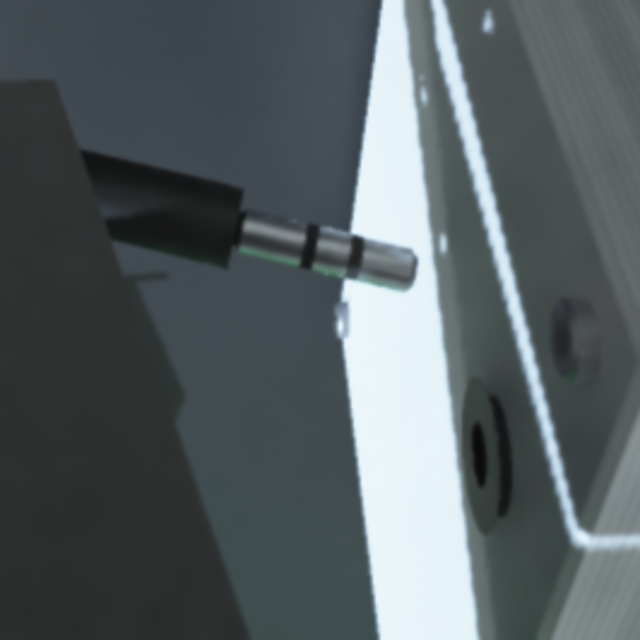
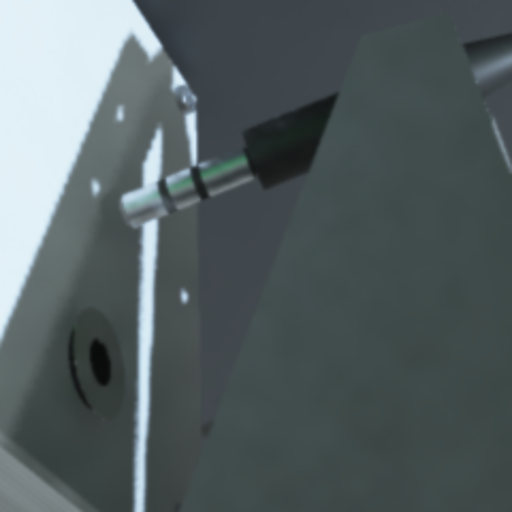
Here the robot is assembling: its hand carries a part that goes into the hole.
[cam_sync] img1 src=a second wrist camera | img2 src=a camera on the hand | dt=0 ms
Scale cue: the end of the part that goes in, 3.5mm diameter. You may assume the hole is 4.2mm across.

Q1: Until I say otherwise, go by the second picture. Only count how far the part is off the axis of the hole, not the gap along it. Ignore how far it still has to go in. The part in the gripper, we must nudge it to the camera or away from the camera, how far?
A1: To the camera, 9.5 mm.
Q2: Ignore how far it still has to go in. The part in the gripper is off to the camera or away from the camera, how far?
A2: Away from the camera, 9.5 mm.
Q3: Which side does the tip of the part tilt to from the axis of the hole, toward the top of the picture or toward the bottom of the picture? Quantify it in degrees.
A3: Down, 4.6°
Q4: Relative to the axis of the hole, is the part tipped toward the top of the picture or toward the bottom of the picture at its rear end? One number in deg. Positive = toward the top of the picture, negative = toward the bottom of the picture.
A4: 4.6
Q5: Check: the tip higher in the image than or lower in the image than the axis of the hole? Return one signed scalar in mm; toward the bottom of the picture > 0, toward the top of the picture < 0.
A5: -12.5
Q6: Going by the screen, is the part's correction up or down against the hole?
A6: The correction is down on the screen.
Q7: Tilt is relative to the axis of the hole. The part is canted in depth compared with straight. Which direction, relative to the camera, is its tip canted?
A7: Toward the camera
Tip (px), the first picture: (414, 272)
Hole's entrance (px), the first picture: (479, 454)
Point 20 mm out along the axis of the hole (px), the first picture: (177, 436)
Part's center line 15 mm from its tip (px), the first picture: (224, 225)
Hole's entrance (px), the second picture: (100, 362)
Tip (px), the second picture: (124, 213)
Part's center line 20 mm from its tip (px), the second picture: (307, 138)
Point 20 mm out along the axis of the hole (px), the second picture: (307, 296)
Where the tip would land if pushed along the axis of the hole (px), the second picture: (107, 218)
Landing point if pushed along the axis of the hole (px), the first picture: (439, 273)
